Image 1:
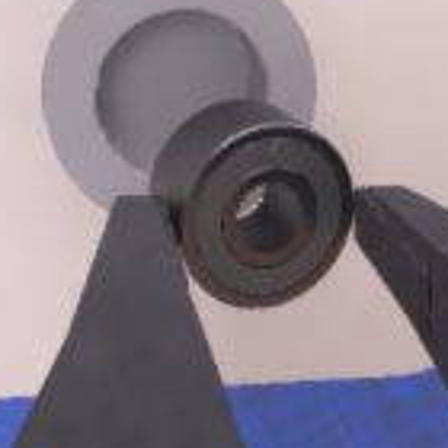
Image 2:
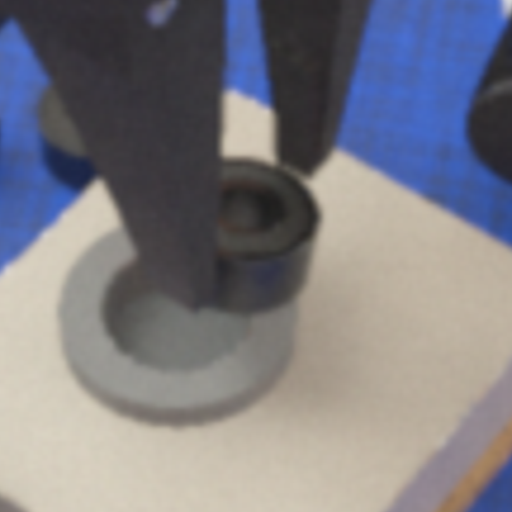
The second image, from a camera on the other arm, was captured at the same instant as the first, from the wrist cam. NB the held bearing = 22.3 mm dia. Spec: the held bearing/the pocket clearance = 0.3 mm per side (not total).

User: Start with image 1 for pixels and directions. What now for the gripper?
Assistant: Tilt the held bearing's rear end 11° left, pivoting on its leading end. Move the held bearing 4 mm left and 8 mm toward the top of the picture. Then slide it straight in.

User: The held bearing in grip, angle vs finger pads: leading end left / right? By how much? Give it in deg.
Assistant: 15° left
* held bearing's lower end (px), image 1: [233, 187]
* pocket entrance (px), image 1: [182, 96]
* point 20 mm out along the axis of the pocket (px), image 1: [214, 143]
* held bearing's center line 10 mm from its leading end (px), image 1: [269, 216]
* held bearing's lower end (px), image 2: [234, 260]
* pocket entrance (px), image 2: [177, 307]
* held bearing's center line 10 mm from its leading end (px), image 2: [243, 208]
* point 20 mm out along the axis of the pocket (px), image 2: [174, 222]
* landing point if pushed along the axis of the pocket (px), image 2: [234, 314]
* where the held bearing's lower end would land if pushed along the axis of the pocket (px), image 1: [211, 152]

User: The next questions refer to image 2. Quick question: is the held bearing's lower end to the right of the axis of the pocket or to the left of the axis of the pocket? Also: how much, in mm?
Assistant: 9 mm right

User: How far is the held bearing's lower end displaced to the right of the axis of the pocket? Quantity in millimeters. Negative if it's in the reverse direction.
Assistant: +9
